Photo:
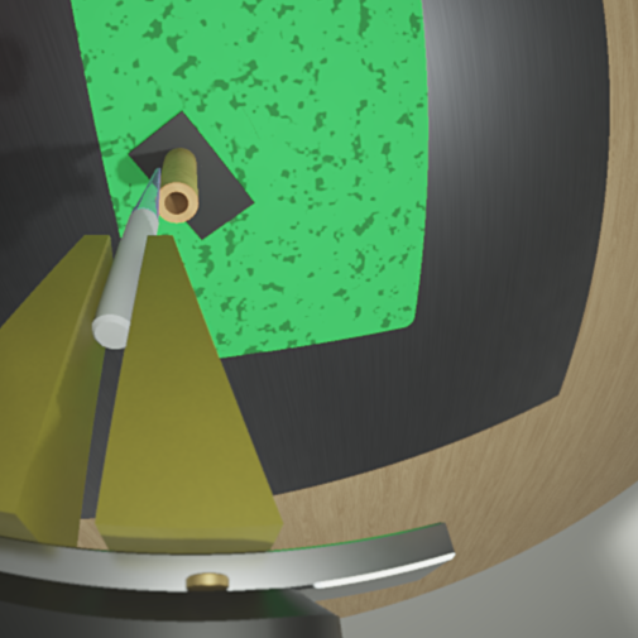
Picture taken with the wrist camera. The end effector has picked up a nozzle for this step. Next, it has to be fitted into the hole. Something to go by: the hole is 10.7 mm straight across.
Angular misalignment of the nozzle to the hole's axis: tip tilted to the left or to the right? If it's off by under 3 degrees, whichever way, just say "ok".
ok

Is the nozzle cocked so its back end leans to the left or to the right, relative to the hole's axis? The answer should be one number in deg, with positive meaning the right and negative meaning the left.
-1

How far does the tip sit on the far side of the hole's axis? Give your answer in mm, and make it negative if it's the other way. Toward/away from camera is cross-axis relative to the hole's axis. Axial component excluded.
-16.4

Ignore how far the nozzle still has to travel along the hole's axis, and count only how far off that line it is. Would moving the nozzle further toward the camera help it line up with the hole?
No

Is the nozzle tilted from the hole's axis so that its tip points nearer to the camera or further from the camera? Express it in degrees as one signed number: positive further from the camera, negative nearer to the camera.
-4

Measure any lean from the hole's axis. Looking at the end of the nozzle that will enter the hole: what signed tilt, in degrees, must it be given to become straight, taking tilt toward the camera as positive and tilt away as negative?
-4°

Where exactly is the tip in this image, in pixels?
(158, 170)

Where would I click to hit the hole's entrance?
(176, 203)

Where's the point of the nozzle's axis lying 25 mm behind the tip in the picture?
(151, 194)

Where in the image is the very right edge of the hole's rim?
(188, 205)

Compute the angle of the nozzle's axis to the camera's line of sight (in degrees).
20

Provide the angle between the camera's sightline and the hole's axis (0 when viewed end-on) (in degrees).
20

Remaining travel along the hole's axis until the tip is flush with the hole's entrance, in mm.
10.1 mm

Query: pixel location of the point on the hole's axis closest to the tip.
(175, 211)

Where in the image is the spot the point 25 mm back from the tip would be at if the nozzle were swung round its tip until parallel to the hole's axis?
(153, 189)

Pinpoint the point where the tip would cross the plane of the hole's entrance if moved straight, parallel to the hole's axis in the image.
(160, 163)
